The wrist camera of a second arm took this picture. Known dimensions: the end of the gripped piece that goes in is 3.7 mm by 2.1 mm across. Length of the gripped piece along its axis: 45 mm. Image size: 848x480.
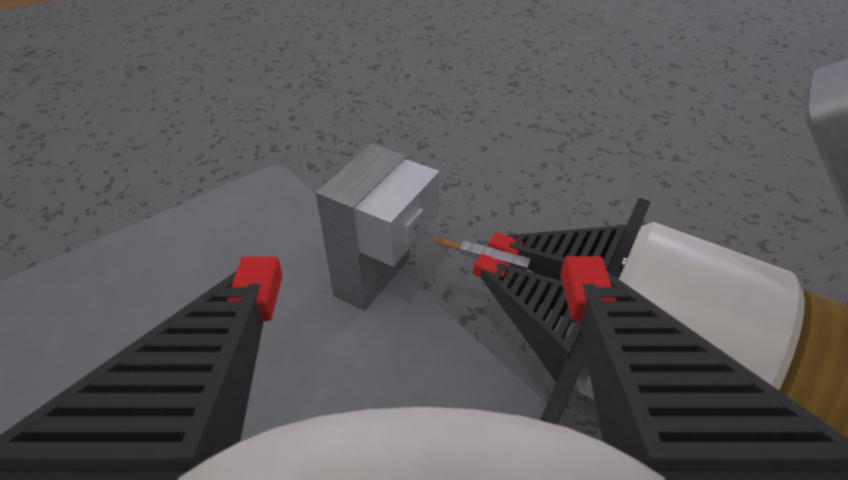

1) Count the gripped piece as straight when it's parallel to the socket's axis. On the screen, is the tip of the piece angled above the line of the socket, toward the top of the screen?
No
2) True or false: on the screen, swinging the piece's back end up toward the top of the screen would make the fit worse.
True
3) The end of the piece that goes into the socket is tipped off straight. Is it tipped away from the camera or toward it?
toward
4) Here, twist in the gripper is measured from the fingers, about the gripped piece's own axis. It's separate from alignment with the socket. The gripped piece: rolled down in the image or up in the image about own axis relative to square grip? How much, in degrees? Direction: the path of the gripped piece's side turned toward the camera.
Hard to tell from this view: probably between 23 deg up and 36 deg down. I'd look again from closer, or from another side.
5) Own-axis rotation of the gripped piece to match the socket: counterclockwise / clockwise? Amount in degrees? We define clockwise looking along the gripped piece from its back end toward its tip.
Unclear from this view: somewhere between 45 deg clockwise and 14 deg counterclockwise. A closer look or another angle would help.
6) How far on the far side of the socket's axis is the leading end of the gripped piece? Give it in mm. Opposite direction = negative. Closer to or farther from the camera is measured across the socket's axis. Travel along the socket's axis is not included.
2.5
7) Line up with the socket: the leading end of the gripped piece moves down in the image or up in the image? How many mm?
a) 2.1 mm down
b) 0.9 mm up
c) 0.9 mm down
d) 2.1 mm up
d
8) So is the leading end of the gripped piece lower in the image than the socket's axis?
Yes
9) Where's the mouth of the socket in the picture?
(416, 227)
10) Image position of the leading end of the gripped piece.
(434, 239)
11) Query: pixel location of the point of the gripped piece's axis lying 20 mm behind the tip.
(475, 251)
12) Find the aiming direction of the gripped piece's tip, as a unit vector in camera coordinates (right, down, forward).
[-0.93, -0.26, 0.28]
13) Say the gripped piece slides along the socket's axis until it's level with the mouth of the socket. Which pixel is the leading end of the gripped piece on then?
(416, 232)
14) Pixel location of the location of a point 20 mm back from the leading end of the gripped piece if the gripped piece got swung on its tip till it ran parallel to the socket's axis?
(472, 255)
